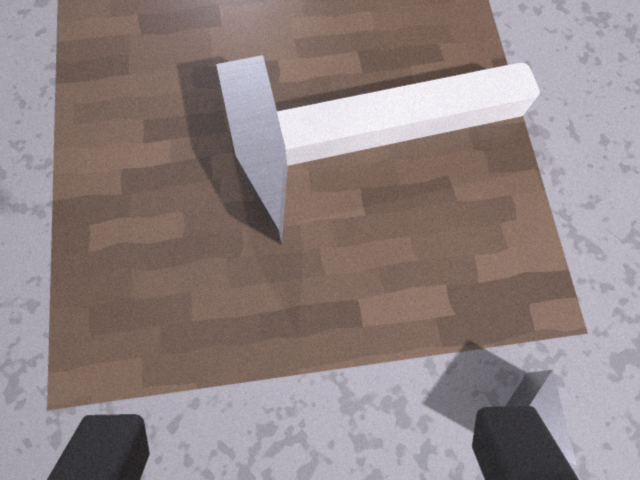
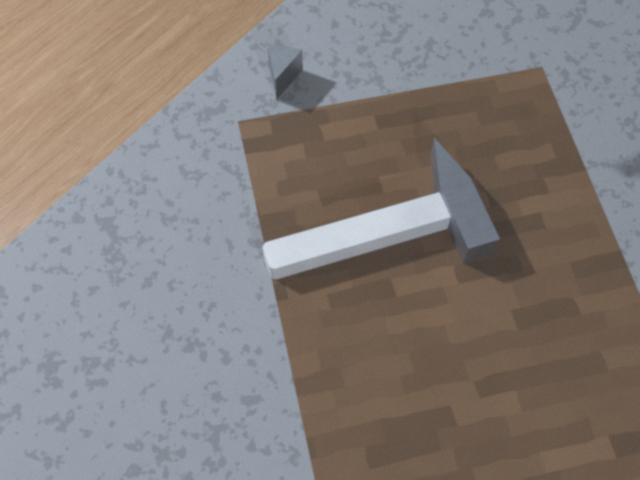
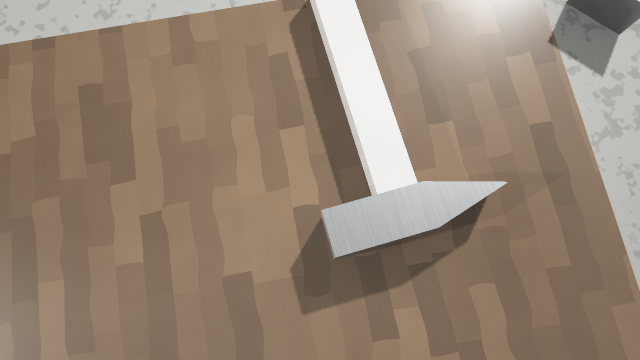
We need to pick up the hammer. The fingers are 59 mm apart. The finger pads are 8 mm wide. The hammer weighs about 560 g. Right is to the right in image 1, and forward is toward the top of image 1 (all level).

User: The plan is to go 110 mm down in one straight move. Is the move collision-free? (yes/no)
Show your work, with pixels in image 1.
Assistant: Path of the gripper's tip: (311, 431) to (311, 412)
Height above the table: 177 mm to 67 mm
Nothing is in the way.
Answer: yes
